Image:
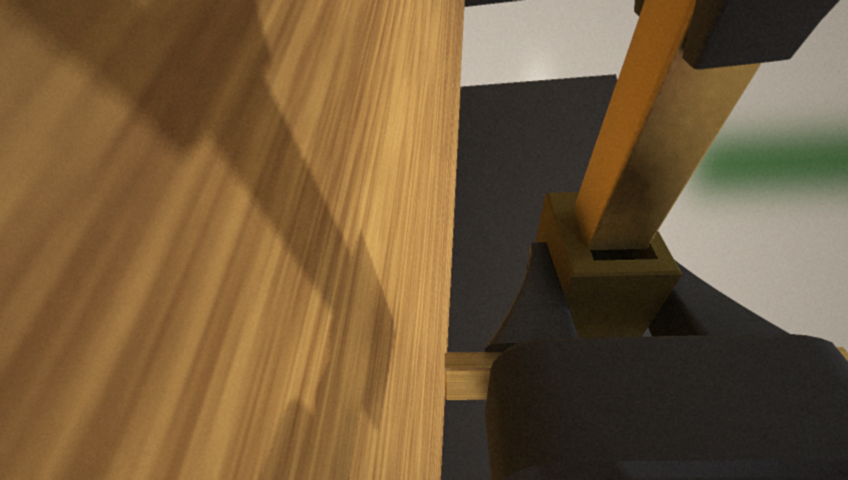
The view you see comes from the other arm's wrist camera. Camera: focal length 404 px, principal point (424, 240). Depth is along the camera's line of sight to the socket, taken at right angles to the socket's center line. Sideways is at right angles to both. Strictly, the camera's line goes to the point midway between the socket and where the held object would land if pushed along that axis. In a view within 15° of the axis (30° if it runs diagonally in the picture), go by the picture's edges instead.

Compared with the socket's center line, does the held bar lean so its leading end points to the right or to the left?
left
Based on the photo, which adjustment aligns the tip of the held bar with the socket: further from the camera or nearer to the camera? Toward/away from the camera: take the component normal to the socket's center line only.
nearer
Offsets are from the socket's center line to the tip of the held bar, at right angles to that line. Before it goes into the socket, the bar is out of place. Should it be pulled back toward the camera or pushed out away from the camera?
Pulled back
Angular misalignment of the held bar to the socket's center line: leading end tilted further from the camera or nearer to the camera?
further
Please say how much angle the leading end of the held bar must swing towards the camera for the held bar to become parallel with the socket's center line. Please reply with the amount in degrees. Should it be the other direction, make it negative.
5
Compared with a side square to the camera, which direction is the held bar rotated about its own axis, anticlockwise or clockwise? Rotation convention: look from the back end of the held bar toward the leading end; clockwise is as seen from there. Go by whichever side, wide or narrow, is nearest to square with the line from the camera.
anticlockwise
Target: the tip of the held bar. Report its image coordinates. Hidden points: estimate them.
(609, 226)
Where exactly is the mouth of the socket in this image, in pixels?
(616, 237)
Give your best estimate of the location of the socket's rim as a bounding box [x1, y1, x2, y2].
[577, 215, 658, 260]
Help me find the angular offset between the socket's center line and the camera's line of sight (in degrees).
48°
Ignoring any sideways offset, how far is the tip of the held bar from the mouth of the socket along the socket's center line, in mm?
2.0 mm
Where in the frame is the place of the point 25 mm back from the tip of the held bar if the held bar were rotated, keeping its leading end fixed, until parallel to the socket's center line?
(632, 165)
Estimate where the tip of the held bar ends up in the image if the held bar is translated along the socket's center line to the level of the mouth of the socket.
(607, 230)
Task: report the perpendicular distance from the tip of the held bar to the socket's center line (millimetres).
3.9 mm
